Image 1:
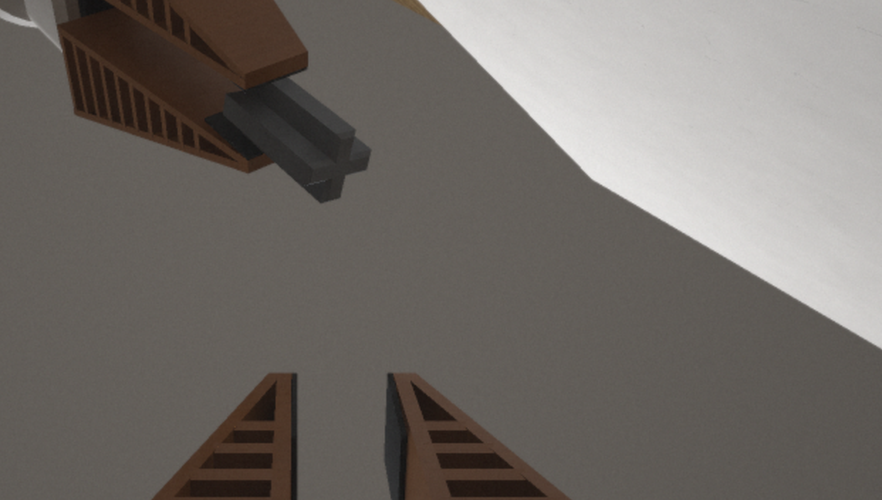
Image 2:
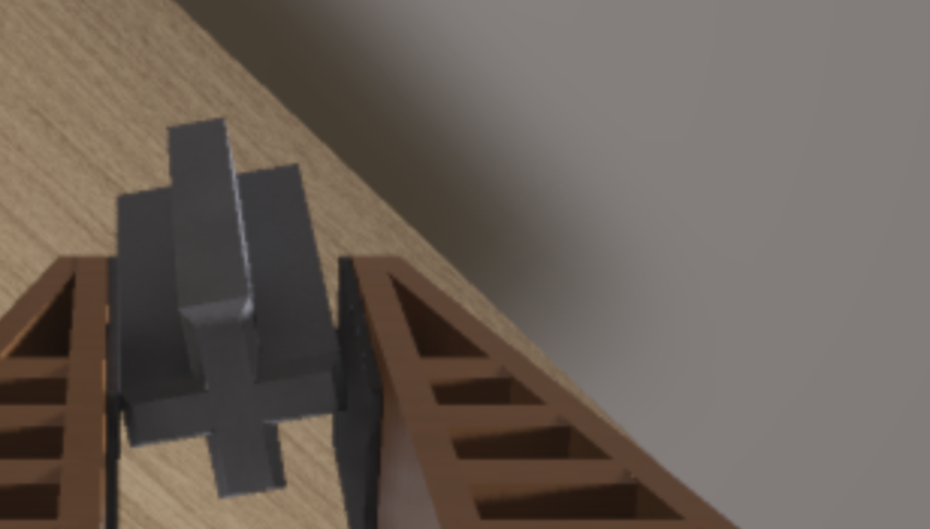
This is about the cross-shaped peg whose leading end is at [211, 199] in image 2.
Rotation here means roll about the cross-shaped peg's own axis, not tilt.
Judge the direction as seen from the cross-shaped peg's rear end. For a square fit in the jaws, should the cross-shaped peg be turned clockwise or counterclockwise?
clockwise
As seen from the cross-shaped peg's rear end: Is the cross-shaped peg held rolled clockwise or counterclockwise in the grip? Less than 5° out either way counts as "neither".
counterclockwise
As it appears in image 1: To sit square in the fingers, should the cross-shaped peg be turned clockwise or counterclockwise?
counterclockwise
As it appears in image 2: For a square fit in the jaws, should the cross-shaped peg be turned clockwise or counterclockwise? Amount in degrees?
clockwise, 11°
